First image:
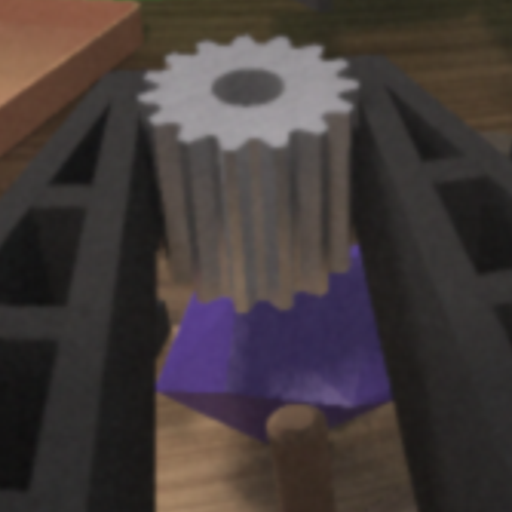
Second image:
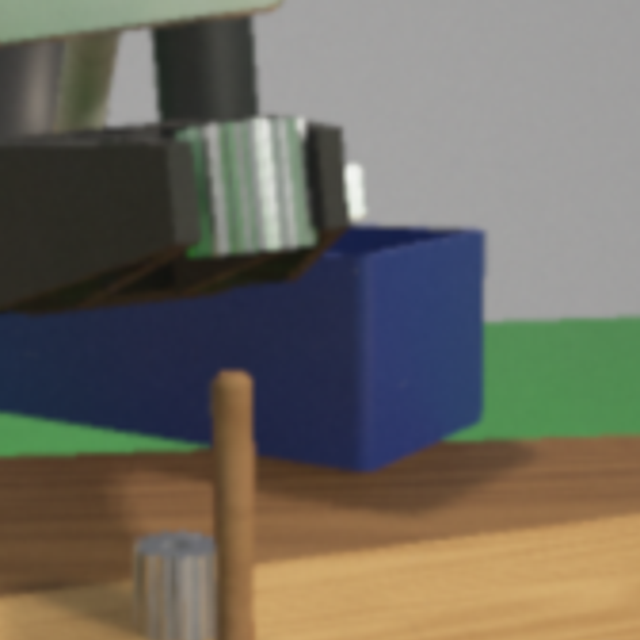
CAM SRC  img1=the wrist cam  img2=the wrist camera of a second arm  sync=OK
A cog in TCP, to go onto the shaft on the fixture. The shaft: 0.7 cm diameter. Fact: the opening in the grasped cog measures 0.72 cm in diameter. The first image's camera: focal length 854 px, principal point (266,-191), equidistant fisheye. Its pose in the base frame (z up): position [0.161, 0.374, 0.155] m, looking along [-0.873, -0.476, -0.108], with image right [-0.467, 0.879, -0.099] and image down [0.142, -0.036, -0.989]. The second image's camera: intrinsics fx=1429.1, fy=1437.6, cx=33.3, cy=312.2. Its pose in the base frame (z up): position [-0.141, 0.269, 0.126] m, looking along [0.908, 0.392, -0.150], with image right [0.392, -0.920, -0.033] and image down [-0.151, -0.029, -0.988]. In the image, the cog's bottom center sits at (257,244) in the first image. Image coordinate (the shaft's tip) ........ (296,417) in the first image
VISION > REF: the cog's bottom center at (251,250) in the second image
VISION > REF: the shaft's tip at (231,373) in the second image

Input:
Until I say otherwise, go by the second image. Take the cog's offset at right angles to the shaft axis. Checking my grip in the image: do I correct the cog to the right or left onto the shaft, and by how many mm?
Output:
Left, 3.6 mm
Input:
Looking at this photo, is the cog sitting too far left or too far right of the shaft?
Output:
It's sitting too far right.
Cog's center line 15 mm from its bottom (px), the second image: (242,161)
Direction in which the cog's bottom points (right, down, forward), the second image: [0.11, 0.99, 0.04]
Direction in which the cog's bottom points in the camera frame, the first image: [0.04, 0.97, 0.23]
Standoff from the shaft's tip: 22.2 mm
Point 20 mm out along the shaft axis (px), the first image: (280,292)
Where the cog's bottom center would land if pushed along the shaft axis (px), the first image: (276,383)
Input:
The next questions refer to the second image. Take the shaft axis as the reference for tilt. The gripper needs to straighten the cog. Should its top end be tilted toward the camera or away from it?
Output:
toward
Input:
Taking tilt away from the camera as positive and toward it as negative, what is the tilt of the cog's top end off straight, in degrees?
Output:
+6°
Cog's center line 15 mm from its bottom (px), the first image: (250,135)
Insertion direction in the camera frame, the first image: [0.10, 0.99, 0.11]
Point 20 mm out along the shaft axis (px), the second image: (230,260)
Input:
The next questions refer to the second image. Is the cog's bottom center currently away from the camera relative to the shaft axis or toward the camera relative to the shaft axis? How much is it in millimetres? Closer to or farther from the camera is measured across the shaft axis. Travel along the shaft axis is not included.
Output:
Toward, 5.5 mm
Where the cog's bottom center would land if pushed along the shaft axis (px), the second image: (252,379)
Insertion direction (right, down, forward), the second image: [0.03, 0.99, 0.15]
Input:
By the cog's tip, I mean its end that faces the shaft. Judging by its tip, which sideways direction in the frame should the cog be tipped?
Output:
Left
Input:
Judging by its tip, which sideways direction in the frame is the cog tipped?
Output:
Right
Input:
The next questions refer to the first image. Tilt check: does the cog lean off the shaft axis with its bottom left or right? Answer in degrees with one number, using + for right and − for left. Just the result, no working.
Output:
-3
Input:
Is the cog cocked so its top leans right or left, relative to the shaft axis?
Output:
Right
